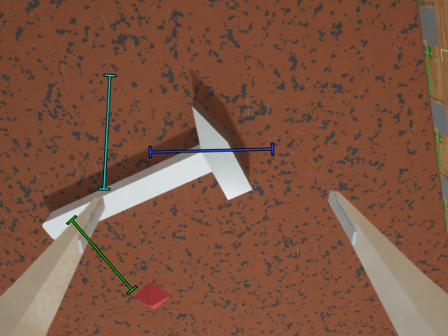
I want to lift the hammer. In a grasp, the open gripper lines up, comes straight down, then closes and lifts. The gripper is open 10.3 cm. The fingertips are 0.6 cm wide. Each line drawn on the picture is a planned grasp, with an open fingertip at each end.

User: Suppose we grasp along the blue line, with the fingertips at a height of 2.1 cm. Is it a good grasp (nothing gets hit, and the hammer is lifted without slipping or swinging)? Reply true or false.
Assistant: true
